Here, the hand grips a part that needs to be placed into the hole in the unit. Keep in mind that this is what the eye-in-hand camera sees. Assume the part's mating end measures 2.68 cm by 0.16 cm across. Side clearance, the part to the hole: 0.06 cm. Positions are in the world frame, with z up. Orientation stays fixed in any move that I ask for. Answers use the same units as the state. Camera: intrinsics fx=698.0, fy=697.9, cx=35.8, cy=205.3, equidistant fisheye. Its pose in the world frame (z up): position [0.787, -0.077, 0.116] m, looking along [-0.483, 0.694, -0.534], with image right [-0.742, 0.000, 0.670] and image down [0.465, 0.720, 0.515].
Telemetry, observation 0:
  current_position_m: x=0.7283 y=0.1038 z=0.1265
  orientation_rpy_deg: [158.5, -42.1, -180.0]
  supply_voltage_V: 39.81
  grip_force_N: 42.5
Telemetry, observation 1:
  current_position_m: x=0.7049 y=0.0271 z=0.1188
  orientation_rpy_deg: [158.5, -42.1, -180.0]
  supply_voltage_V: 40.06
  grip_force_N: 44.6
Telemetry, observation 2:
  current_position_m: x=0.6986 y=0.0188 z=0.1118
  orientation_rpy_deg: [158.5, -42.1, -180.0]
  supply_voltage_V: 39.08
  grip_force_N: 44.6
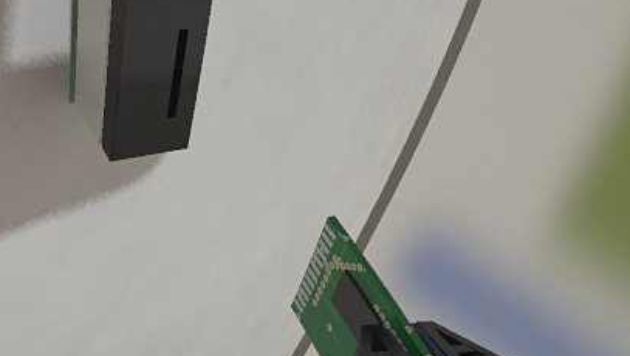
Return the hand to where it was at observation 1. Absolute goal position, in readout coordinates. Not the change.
x=0.7049 y=0.0271 z=0.1188
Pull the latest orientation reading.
[158.5, -42.1, -180.0]
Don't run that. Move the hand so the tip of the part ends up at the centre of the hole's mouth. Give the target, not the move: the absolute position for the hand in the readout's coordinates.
x=0.6678 y=0.0187 z=0.0515
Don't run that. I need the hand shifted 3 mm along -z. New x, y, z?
x=0.6986 y=0.0188 z=0.1088
